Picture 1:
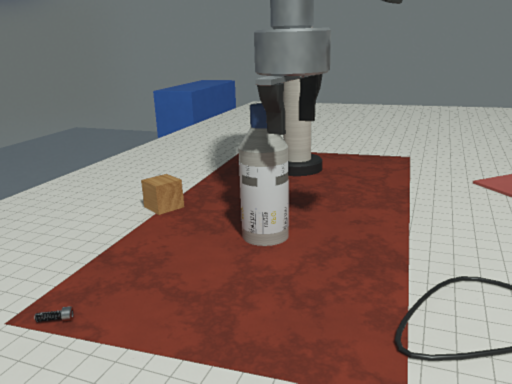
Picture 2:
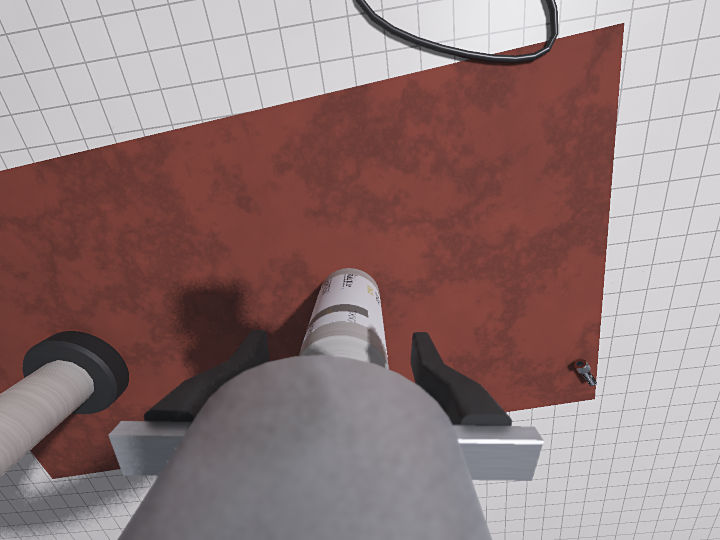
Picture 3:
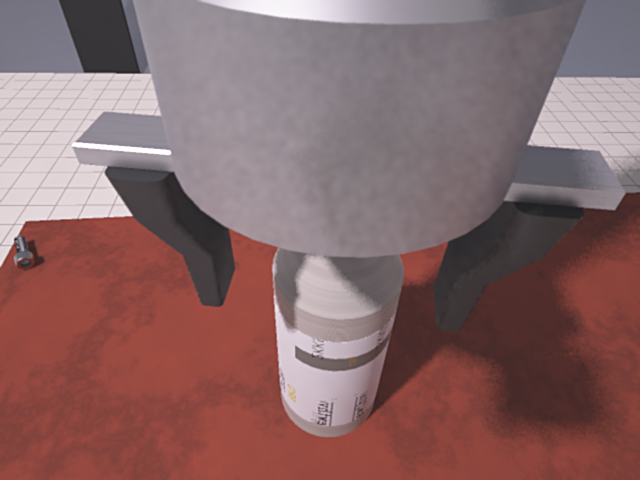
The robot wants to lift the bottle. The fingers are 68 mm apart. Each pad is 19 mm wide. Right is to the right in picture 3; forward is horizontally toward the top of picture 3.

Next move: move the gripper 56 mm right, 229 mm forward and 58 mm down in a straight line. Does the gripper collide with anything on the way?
No
